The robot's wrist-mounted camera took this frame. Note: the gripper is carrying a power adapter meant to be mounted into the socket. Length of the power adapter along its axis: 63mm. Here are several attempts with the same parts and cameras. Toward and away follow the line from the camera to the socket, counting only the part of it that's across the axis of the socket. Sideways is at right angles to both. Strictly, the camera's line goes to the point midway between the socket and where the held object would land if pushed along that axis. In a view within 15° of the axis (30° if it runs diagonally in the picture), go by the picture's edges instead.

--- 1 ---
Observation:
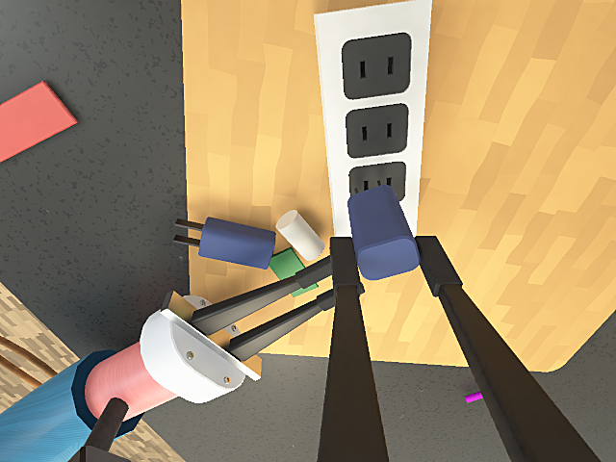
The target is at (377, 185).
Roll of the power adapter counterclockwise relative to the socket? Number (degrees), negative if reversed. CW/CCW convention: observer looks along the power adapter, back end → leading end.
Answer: 15
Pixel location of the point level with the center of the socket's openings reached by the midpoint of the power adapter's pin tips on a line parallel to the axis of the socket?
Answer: (367, 186)
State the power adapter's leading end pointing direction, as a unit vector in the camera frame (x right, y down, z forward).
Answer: [0.03, -0.55, 0.83]

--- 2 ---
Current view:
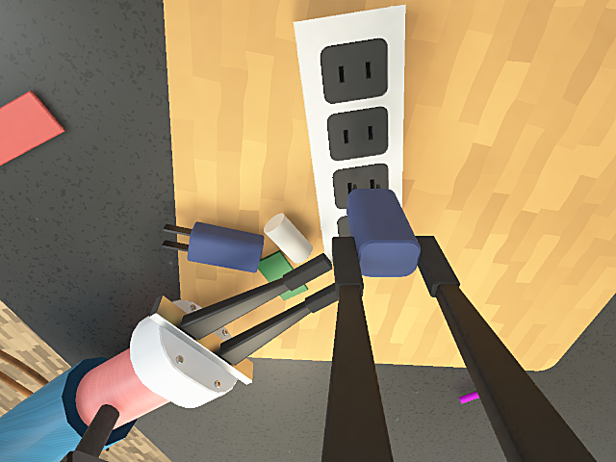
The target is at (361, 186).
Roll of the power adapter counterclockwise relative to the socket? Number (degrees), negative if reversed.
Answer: -8
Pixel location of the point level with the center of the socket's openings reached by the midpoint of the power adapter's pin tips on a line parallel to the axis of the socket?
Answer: (363, 184)
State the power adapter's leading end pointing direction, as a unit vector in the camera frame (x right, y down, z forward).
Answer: [0.00, -0.55, 0.83]

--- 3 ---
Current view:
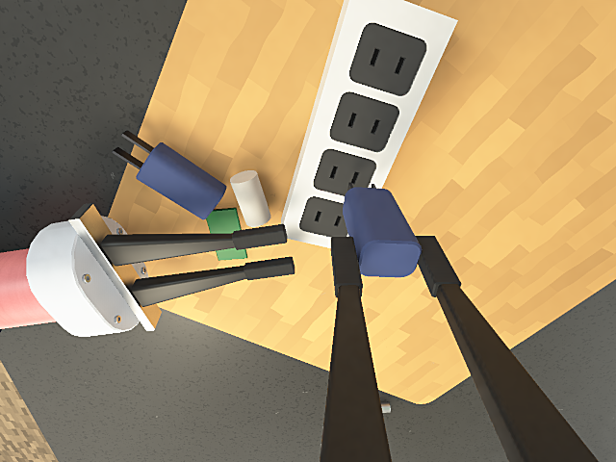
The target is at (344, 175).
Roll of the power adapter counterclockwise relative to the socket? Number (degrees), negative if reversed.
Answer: 11
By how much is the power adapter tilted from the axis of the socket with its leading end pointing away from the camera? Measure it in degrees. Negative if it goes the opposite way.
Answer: -1
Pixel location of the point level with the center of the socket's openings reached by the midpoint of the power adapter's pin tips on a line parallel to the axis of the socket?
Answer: (358, 181)
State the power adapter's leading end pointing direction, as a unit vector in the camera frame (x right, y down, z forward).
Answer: [-0.06, -0.56, 0.82]

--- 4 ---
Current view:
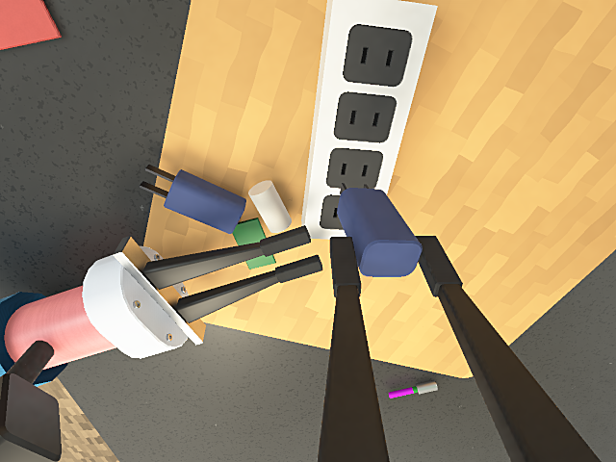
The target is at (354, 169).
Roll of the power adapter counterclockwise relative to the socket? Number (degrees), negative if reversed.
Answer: -1
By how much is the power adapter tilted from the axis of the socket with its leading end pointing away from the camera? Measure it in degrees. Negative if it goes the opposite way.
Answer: -2
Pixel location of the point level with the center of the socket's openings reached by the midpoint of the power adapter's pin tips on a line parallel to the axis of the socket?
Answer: (347, 174)
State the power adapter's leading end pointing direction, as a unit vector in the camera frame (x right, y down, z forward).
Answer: [-0.13, -0.56, 0.82]

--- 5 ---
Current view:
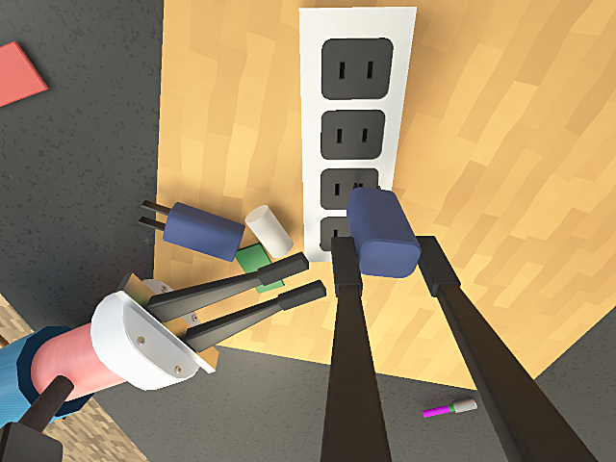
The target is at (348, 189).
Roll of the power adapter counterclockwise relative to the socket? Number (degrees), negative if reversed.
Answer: -8
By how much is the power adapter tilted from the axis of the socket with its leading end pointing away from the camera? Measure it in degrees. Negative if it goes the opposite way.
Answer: 0
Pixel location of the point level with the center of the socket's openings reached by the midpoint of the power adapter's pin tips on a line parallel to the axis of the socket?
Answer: (365, 188)
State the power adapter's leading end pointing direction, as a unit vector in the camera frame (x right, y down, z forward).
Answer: [0.00, -0.55, 0.83]

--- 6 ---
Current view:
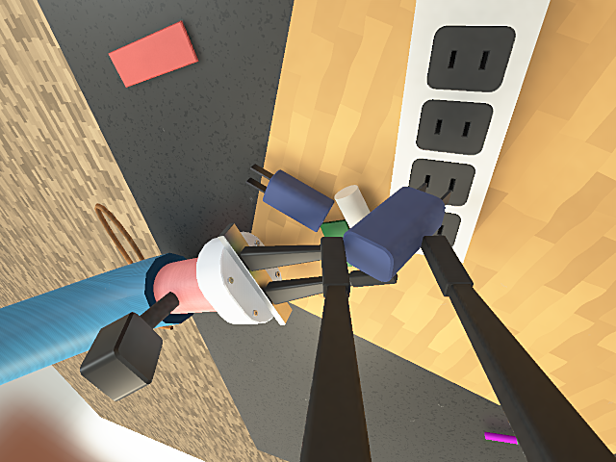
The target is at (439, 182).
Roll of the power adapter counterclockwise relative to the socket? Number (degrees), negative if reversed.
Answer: 0
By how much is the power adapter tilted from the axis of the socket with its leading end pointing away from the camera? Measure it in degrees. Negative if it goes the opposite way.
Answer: -1
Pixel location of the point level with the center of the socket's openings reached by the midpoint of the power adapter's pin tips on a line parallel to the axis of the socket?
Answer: (438, 180)
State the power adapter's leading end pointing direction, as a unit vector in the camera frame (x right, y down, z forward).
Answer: [0.67, -0.49, 0.55]

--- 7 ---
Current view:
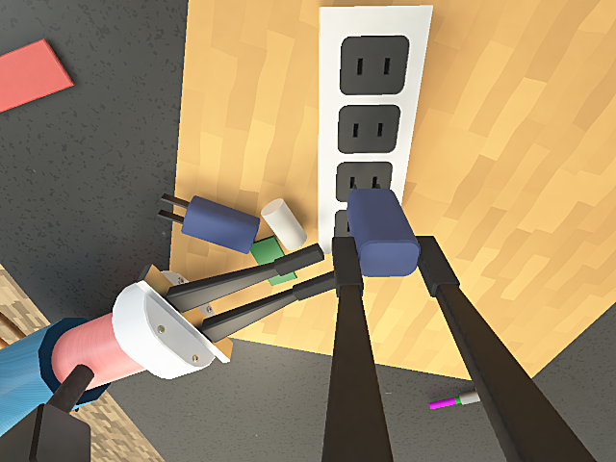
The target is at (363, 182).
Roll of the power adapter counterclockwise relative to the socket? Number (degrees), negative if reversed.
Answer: 0
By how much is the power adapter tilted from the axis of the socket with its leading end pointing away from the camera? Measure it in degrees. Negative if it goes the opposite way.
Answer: 0
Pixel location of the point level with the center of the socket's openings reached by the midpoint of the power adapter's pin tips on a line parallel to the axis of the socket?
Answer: (363, 182)
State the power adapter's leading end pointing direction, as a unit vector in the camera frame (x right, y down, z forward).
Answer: [0.00, -0.55, 0.83]

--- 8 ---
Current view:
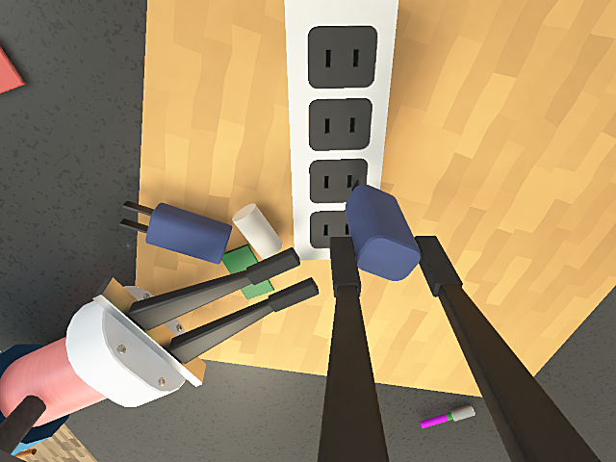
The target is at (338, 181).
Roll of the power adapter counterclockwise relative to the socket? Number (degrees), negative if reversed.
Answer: -25
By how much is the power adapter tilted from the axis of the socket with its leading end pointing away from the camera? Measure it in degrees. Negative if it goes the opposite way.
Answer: -2
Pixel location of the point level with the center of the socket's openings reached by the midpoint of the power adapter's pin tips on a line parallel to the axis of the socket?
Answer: (365, 188)
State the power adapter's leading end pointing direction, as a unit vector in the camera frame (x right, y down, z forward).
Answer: [0.00, -0.55, 0.83]
